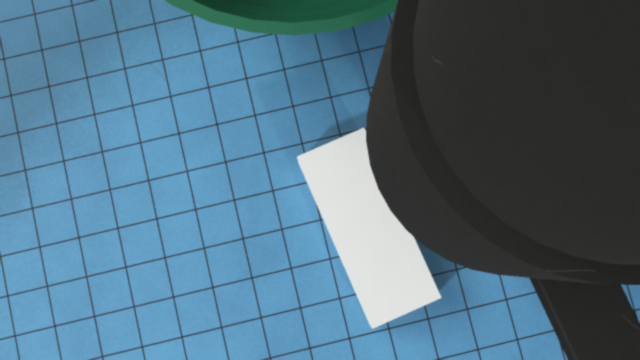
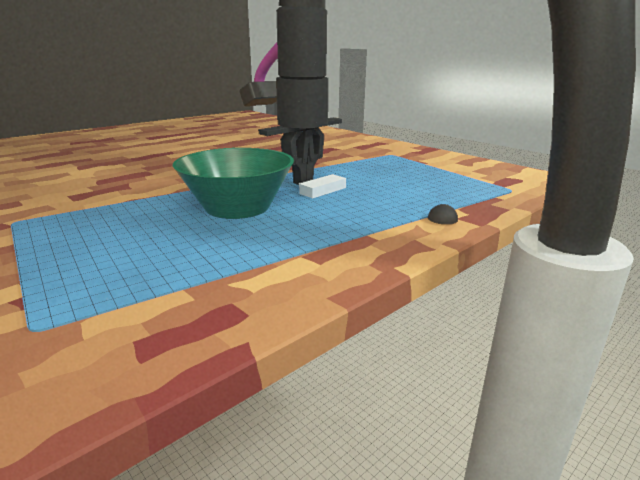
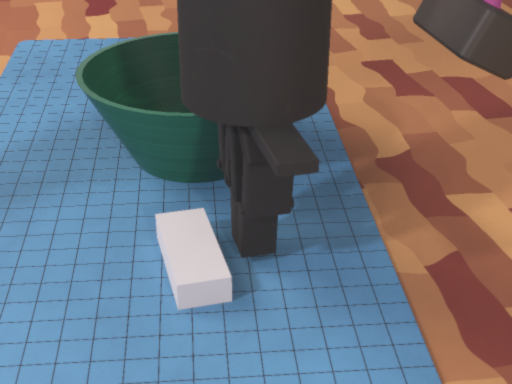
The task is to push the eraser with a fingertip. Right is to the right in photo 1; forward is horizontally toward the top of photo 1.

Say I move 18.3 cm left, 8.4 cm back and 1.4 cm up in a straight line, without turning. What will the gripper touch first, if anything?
The eraser
